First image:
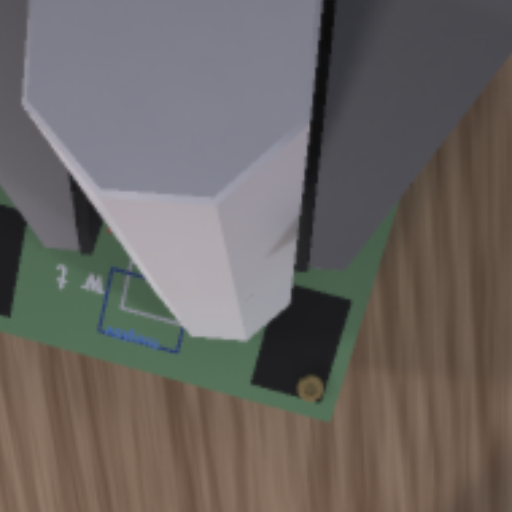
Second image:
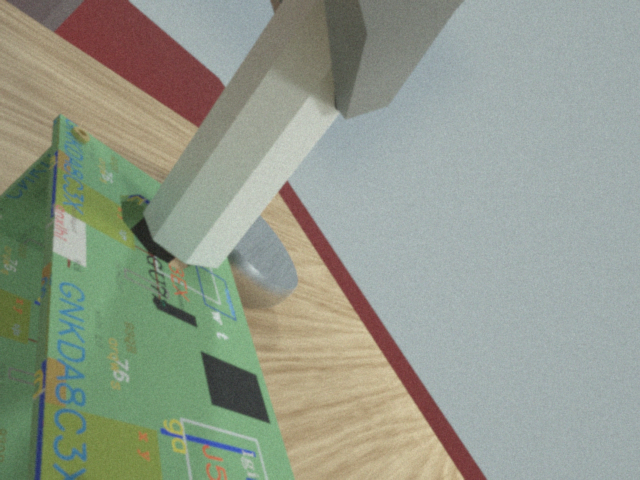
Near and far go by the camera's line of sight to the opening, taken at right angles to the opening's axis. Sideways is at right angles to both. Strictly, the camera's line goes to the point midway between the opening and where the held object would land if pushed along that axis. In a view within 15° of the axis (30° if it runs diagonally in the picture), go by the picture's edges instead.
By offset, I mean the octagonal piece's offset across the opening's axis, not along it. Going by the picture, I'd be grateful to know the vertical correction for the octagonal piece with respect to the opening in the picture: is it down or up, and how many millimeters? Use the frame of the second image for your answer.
Up, 5.7 mm
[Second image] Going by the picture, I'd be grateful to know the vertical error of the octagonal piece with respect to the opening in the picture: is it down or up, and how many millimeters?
Down, 5.7 mm
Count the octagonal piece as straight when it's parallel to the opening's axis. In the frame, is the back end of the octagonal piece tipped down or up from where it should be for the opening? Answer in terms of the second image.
up
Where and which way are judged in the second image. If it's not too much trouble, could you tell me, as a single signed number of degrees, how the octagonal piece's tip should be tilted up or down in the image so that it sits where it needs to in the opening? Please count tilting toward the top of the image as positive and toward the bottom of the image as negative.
+12°
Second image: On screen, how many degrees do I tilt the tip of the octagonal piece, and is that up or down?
12°, up
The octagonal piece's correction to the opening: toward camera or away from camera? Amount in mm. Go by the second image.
Toward camera, 4.1 mm.
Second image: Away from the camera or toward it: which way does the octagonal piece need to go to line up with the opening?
toward
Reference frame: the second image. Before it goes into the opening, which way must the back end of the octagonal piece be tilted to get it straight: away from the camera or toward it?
The back end must be tilted 10° away from the camera.
